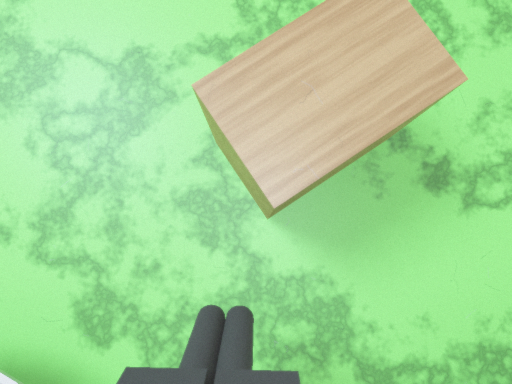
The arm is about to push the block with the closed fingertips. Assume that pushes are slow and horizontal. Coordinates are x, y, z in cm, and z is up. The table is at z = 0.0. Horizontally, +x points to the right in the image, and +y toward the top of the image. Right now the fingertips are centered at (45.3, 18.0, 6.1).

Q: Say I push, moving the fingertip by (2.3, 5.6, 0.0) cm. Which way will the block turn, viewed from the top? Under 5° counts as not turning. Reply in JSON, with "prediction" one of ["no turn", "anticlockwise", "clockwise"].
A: {"prediction": "no turn"}

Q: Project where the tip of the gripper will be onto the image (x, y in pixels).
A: (291, 174)

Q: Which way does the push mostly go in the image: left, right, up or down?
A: up
